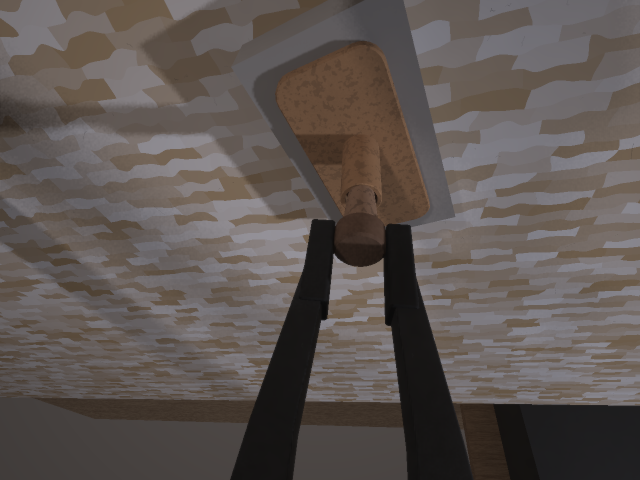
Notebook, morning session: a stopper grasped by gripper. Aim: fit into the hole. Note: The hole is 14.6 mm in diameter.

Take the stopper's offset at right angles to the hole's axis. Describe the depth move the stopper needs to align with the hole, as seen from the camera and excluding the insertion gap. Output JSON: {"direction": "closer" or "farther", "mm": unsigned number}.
{"direction": "farther", "mm": 3.1}

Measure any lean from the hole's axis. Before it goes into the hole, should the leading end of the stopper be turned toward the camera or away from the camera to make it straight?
toward

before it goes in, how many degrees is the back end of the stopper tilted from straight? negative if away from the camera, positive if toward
+3°
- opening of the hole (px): (361, 199)
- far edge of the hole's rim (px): (361, 211)
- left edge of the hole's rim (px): (344, 200)

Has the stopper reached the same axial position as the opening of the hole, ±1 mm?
yes
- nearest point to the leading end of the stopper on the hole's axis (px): (361, 200)
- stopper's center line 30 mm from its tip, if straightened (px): (361, 248)
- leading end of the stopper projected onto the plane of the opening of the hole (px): (361, 194)
